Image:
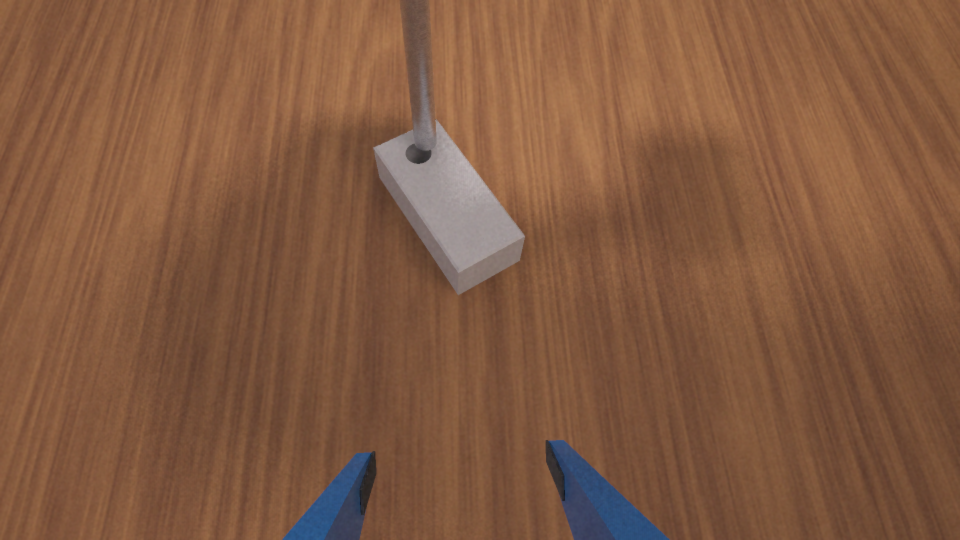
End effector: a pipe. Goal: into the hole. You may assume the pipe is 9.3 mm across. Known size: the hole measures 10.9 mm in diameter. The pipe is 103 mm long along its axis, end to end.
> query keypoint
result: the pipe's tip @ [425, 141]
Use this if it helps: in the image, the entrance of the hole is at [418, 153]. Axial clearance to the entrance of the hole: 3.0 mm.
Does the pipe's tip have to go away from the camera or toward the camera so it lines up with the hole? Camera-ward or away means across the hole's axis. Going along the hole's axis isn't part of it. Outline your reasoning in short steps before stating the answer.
Tip at [425, 141], hole at [418, 153]
Gap along the axis ≈ 3.0 mm
Pushed straight in, it lands at [425, 146]
Its miss has a component of 6.3 px away from the camera
Scale that way ≈ 1.91 px/mm
Offset = 6.3 / 1.91 = 3.3 mm
So: toward

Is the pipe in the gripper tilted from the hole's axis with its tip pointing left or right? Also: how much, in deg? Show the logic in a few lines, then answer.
Tip at [425, 141]
50 mm back along its center line: [418, 45]
If it were straight, that would be at [418, 45]
The difference has a component of 0.0 px left
At about 2.99 px/mm, that's 0.0 / 2.99 = 0.0 mm
Its rear end leans asin(0.0 / 50) = 0° that way
So: 0 deg
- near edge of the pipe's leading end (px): [426, 150]
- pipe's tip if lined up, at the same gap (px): [418, 148]
